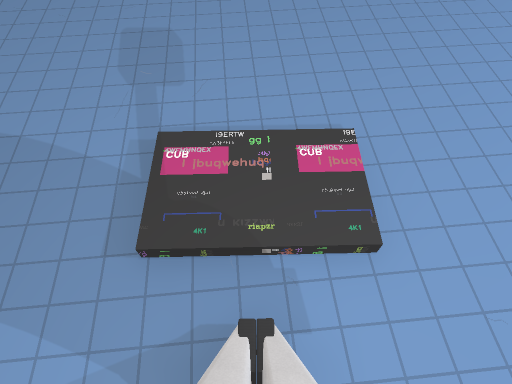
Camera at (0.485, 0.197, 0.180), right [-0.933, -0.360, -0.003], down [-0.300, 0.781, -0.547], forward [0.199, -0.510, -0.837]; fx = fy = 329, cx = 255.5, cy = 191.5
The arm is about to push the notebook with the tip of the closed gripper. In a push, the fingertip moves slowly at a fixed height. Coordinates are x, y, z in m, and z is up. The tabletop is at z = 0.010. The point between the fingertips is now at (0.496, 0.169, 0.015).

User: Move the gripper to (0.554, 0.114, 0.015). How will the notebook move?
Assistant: It slides, and turns clockwise by about 25° (seen from above).
